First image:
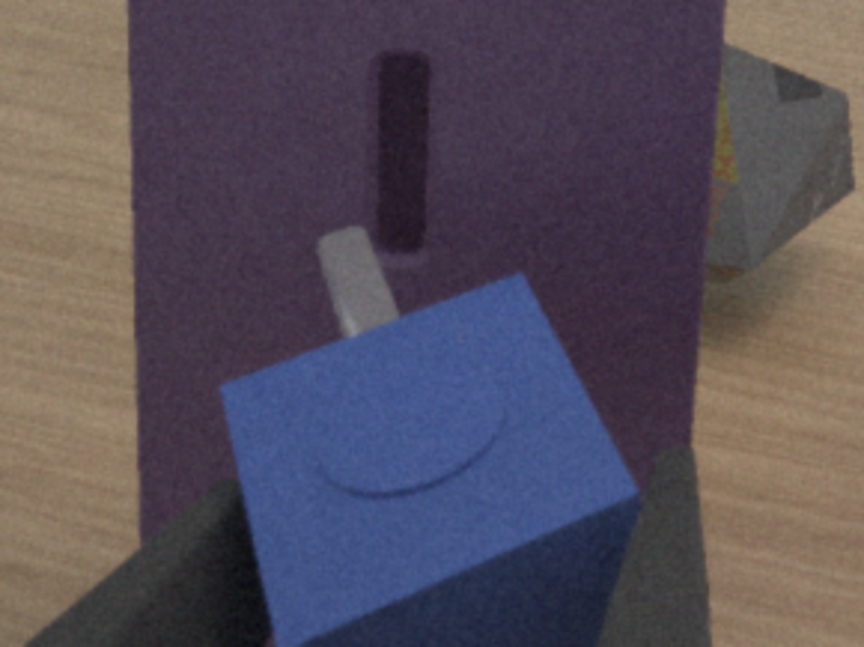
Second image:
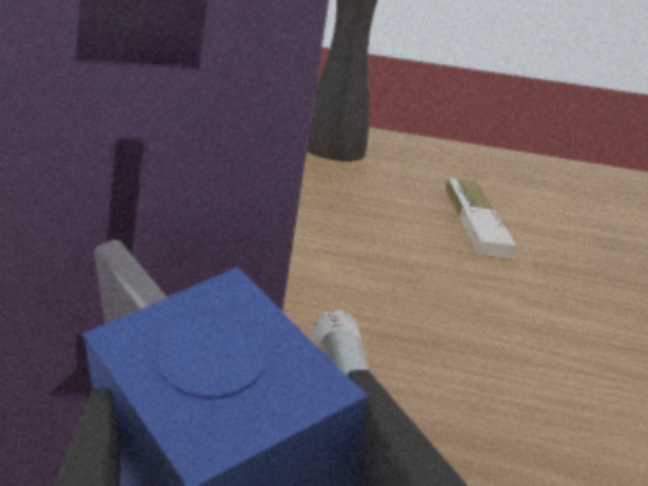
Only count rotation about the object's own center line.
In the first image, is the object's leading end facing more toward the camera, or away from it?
Away
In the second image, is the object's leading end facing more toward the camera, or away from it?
Away
